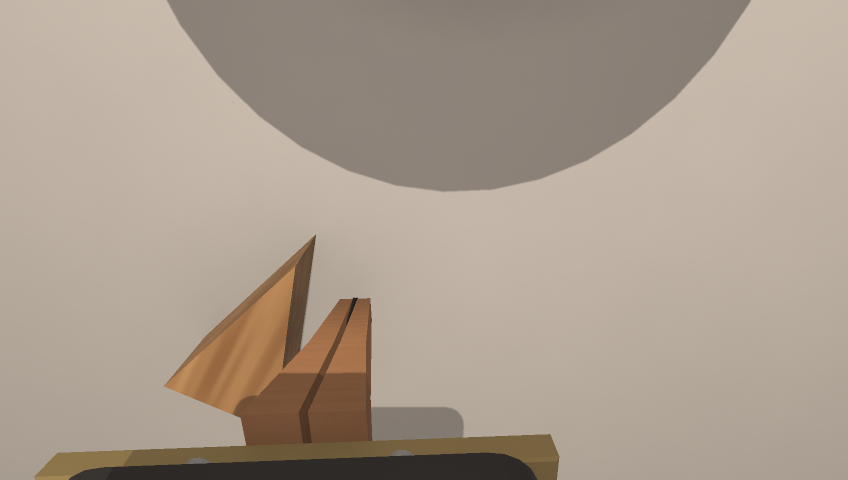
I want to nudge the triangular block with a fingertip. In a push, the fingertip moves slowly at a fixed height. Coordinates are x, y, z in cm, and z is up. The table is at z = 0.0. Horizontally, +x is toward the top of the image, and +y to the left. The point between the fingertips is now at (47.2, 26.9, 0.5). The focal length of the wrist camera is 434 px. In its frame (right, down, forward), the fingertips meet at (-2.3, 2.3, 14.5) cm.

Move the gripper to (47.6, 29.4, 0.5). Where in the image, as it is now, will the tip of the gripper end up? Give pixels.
(281, 297)

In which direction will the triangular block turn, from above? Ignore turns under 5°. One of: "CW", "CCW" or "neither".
CCW
